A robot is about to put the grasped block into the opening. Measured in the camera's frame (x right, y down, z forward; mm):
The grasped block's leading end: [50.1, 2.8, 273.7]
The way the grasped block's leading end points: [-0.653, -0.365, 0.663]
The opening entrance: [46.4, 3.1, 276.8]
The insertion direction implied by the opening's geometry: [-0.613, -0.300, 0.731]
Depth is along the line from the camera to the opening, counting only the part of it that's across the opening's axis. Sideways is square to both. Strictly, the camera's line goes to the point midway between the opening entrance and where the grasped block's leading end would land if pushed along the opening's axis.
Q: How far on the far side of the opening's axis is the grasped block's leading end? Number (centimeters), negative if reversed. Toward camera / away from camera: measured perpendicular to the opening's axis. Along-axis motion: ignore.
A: 0.0
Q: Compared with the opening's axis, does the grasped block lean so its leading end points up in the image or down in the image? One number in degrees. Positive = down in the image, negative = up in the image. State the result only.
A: -3
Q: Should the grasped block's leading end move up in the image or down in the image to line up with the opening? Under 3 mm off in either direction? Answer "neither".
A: neither
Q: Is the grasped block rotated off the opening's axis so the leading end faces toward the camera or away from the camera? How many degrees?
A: toward, 5 degrees
